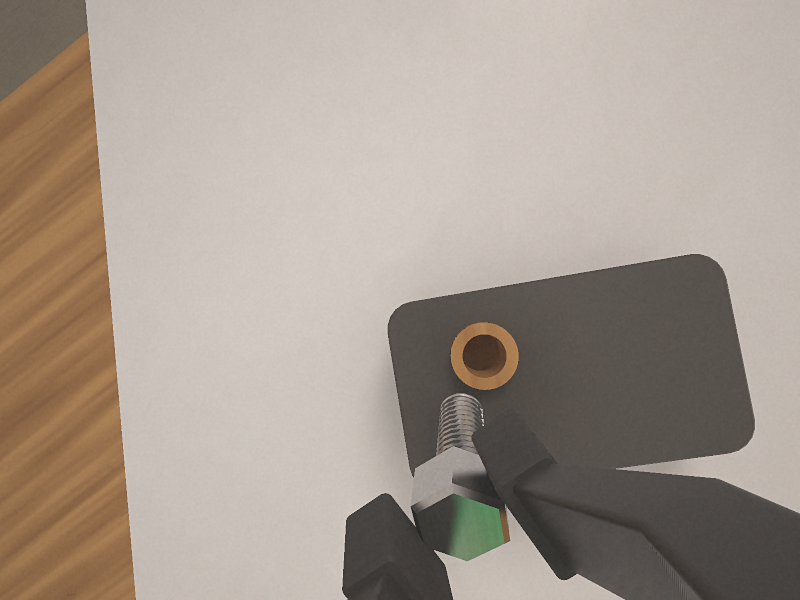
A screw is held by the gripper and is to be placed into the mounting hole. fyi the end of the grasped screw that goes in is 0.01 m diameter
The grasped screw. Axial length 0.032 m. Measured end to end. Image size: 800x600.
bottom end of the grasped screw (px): (461, 410)
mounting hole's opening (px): (484, 356)
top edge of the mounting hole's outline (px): (484, 334)
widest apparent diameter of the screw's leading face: 42 px
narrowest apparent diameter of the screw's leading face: 34 px
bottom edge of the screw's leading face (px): (461, 427)
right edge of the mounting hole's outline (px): (506, 356)
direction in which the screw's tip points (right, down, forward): [0.12, -0.40, 0.91]
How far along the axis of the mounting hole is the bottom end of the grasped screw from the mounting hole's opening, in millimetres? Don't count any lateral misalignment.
Unclear when looking along the axis: about 2 to 15 mm. A side view would settle it.
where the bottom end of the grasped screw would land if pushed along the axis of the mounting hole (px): (459, 403)
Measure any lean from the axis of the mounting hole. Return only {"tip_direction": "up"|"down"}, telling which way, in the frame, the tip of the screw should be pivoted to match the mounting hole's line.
{"tip_direction": "down"}
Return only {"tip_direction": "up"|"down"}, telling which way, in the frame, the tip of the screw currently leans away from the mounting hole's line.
{"tip_direction": "up"}
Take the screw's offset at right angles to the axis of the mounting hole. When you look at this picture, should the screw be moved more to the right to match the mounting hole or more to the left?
right
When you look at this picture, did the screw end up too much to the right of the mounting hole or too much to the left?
left
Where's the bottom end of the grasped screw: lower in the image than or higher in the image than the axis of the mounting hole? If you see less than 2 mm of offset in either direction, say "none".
lower
